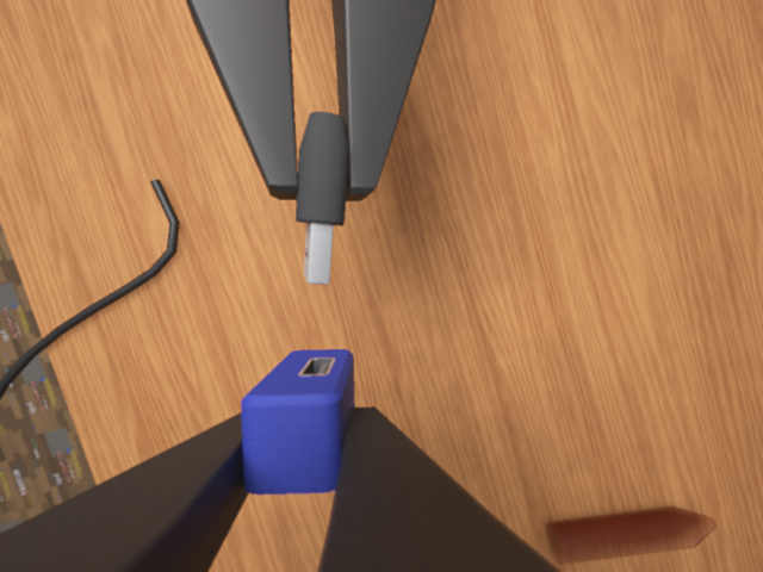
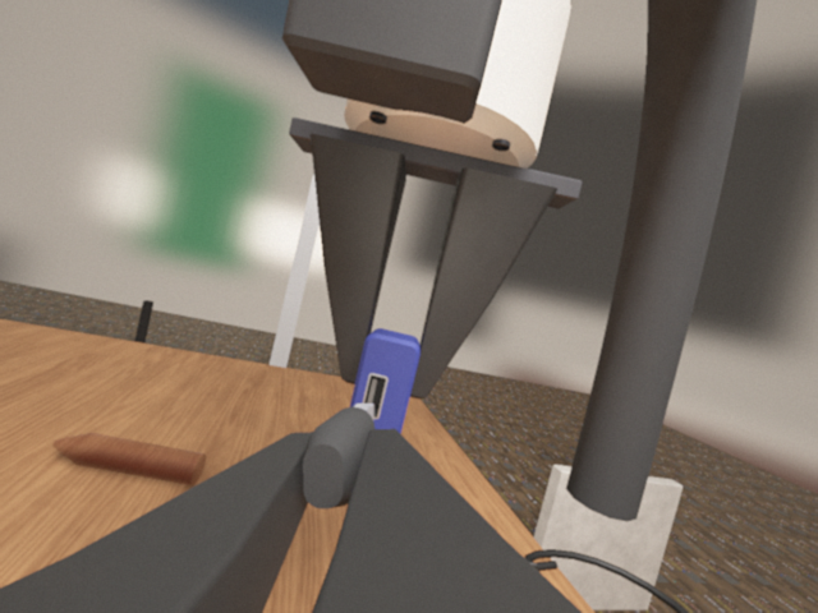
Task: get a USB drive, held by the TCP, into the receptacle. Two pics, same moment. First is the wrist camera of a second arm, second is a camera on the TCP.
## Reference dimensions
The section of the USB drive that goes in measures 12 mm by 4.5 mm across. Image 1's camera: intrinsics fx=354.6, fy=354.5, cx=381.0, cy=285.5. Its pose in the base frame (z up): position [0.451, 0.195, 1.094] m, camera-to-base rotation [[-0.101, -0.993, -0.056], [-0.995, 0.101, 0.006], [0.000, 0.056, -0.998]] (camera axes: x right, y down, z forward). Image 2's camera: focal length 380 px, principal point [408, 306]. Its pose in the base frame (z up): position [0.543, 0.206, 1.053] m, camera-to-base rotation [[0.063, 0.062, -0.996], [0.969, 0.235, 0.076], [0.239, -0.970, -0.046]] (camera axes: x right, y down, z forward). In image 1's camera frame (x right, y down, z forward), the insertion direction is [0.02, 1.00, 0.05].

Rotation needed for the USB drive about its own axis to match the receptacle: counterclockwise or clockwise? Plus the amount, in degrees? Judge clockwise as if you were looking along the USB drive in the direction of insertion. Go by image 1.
Clockwise, 15.7 deg

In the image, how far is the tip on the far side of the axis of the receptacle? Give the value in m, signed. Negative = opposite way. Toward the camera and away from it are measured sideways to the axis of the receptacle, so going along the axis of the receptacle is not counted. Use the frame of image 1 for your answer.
0.003

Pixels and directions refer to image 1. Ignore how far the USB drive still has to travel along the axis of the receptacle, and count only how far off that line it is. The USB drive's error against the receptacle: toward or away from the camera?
Away

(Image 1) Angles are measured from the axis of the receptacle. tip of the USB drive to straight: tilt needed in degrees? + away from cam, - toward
-6.8°

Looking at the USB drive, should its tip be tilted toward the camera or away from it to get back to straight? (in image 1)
toward
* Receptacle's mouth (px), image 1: [318, 366]
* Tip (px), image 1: [315, 279]
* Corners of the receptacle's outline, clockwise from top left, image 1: [312, 359], [333, 358], [325, 374], [300, 375]
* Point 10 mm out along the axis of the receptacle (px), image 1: [317, 319]
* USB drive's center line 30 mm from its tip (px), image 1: [324, 135]
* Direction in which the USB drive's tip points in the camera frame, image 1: [-0.09, 0.98, 0.15]
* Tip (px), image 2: [365, 427]
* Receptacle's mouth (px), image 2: [374, 396]
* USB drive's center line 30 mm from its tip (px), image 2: [328, 470]
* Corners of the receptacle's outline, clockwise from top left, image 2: [370, 374], [386, 378], [377, 417], [361, 414]
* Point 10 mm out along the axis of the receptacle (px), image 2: [370, 406]
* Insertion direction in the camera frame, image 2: [0.02, -0.05, 1.00]
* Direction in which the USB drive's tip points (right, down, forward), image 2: [0.10, 0.07, 0.99]
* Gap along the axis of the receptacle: 0.018 m
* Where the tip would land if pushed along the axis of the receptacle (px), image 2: [373, 405]
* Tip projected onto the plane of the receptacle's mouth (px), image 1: [318, 362]
